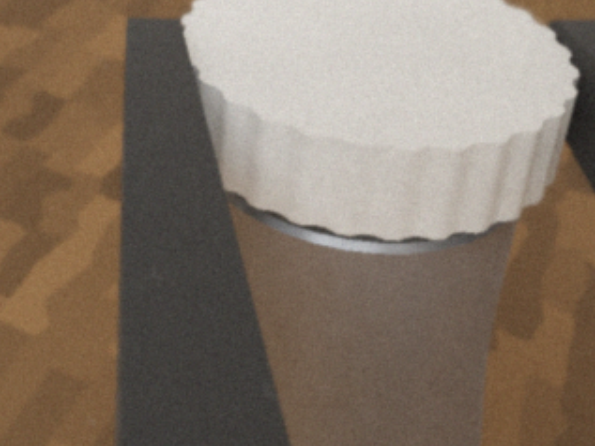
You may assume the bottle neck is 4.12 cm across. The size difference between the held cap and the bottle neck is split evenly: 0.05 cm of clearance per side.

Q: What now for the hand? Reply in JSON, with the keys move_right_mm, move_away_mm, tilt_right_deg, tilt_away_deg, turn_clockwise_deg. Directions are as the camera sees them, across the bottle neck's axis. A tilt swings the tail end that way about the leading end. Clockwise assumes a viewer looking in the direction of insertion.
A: {"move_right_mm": 0.0, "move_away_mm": 0.1, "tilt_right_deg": 0, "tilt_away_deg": 0, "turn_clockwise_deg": 0}
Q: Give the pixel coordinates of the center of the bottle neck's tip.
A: (355, 148)
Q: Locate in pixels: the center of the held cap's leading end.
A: (359, 127)
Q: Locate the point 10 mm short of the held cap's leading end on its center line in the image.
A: (370, 58)
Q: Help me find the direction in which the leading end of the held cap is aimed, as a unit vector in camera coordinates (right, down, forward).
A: [0.00, 0.86, 0.50]
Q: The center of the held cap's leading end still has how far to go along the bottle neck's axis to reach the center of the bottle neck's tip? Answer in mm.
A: 3.3 mm
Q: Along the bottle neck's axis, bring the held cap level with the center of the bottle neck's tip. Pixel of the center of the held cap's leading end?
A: (355, 148)
